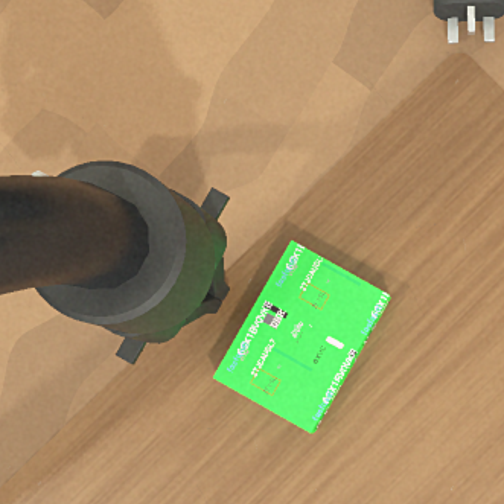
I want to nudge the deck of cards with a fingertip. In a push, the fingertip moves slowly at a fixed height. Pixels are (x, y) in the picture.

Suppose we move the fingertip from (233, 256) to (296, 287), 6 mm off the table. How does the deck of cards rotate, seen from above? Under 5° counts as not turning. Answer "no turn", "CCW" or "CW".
CW
